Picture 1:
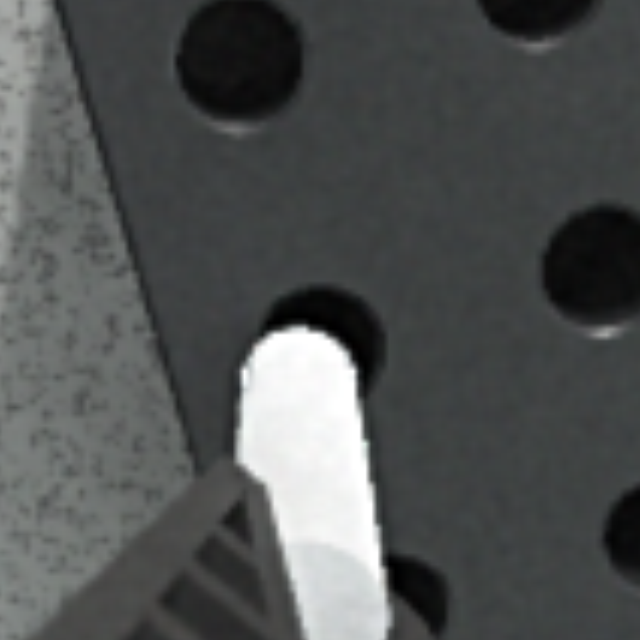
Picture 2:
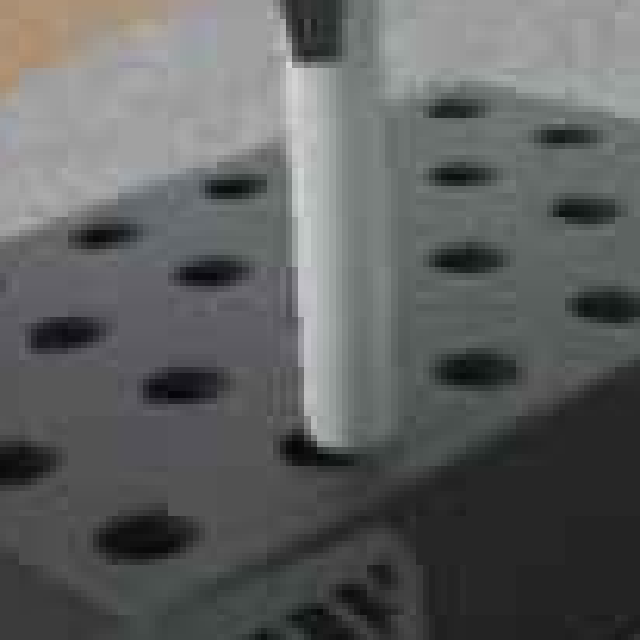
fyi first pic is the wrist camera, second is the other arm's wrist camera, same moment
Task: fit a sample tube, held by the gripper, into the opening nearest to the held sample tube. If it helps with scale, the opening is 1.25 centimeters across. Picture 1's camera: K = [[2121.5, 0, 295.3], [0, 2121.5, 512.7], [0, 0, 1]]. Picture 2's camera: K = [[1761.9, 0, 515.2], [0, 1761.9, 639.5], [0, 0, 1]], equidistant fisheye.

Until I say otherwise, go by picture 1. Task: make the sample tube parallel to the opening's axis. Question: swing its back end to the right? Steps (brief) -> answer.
Leading end at (297, 383)
50 mm back along its center line: (303, 535)
If it were straight, that would be at (349, 545)
The difference has a component of 39.9 px to the left
At about 12.52 px/mm, that's 39.9 / 12.52 = 3.2 mm
Its back end leans asin(3.2 / 50) = 4° that way, so its leading end points to the right
Answer: yes
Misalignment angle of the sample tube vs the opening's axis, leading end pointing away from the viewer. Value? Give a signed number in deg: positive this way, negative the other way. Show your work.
If it were straight, the sample tube would be seen about 16° from end-on
It's seen about 14° from end-on
Its back end leans 16 - 14 = 2° toward the viewer, so its leading end points away from the viewer
Answer: 2
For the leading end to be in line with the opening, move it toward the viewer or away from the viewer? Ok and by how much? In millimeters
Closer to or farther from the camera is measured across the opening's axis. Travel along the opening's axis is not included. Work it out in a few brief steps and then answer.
Picture 1: leading end at (297, 383), opening at (319, 351)
Picture 2: leading end at (351, 430), opening at (325, 443)
Let g be the gap along the axis, d the offset away from picture 1's camera, and s the offset to the right in picture 1
s ≈ -3.2 mm
In picture 1 it looks 2.3 mm out along the axis: 0.26 g + 0.96 d + 0.03 s = 2.3
In picture 2 it looks 1.4 mm out along the axis: 0.89 g + 0.32 d + 0.33 s = 1.4
Solving: g = 2.1 mm, d = 1.9 mm
Answer: toward, 1.9 mm
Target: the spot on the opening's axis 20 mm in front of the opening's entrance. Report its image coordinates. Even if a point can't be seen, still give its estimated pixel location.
(338, 403)
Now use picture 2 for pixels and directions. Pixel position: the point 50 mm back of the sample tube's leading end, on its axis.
(335, 77)
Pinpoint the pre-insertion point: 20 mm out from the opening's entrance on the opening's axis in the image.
(315, 307)
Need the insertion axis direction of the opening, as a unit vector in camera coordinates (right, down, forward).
[0.02, 0.83, 0.56]
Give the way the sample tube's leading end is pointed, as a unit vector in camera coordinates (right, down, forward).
[-0.01, 0.78, 0.62]
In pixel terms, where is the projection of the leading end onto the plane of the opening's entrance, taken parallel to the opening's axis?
(352, 445)
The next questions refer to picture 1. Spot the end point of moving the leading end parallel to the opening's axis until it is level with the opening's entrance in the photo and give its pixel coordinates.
(295, 377)
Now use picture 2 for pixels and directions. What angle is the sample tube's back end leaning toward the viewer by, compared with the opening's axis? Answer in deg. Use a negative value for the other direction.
4
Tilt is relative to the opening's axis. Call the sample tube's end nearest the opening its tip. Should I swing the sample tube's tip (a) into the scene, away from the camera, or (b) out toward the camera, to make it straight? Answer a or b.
b
